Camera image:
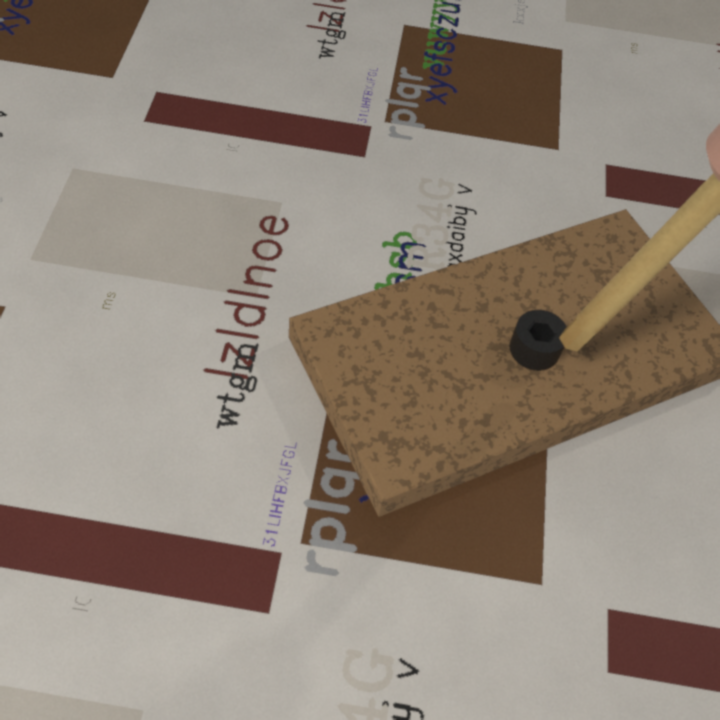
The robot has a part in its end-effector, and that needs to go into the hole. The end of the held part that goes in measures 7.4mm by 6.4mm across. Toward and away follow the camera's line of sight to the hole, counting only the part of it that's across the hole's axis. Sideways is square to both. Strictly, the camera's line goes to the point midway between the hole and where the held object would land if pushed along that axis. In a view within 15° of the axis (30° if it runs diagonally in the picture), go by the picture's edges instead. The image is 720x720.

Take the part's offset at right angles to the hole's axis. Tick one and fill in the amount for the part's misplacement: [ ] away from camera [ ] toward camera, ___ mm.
Toward camera, 6.5 mm

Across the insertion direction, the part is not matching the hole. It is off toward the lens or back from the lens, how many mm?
Toward the lens, 6.5 mm.

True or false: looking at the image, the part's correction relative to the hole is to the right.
False

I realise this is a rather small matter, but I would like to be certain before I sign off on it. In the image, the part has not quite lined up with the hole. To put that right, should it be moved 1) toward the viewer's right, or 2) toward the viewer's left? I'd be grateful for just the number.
2

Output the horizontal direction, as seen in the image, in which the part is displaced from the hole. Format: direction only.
right

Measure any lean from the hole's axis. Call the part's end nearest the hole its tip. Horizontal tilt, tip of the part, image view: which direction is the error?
Left
